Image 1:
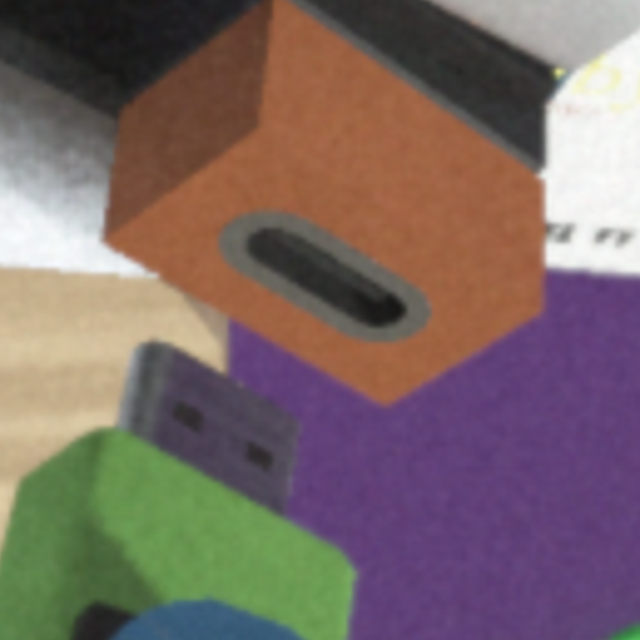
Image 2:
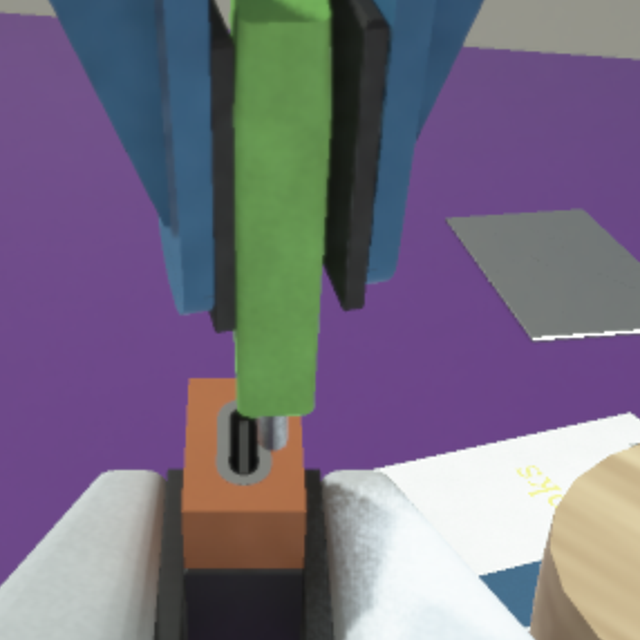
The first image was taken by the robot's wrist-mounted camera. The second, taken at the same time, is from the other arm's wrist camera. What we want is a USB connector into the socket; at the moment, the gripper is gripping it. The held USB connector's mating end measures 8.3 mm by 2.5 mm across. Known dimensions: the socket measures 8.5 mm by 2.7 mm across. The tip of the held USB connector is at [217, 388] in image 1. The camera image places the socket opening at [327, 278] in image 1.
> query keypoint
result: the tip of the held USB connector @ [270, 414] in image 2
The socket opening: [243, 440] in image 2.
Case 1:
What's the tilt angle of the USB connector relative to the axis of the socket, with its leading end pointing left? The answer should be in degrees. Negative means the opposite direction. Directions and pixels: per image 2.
0
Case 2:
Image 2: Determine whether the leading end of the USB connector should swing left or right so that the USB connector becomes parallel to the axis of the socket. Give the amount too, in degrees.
0°
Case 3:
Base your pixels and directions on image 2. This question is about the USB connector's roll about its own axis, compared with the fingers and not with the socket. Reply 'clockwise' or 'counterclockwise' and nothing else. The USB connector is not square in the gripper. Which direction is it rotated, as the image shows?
clockwise
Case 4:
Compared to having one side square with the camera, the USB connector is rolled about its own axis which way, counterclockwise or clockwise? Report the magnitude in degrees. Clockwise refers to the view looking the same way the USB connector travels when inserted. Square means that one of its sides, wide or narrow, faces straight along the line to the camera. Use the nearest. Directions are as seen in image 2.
4° counterclockwise
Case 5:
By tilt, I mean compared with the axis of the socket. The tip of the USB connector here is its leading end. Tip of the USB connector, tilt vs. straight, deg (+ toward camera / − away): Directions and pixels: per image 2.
-4°
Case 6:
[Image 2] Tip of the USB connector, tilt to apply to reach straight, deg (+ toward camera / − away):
4°
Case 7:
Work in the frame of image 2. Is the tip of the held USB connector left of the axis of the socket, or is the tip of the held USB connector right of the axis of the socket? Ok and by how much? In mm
2.4 mm right
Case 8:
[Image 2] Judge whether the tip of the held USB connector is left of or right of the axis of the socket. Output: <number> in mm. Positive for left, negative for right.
-2.4
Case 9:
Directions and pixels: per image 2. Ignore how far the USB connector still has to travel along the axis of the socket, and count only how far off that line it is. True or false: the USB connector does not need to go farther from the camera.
False
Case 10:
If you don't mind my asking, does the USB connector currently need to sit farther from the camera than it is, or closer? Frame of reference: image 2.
farther
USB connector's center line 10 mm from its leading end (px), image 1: [180, 579]
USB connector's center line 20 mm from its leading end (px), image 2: [274, 239]
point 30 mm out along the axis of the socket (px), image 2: [243, 168]
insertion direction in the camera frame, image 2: [0.00, 0.79, 0.62]
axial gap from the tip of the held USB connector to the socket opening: 6.9 mm
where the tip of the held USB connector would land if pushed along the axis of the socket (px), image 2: [269, 469]
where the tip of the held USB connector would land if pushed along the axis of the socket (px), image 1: [232, 264]
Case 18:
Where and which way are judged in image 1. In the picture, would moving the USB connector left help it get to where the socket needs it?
No
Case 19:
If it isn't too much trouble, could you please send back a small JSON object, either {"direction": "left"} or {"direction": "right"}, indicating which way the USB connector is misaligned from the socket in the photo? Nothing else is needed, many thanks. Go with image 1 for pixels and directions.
{"direction": "left"}
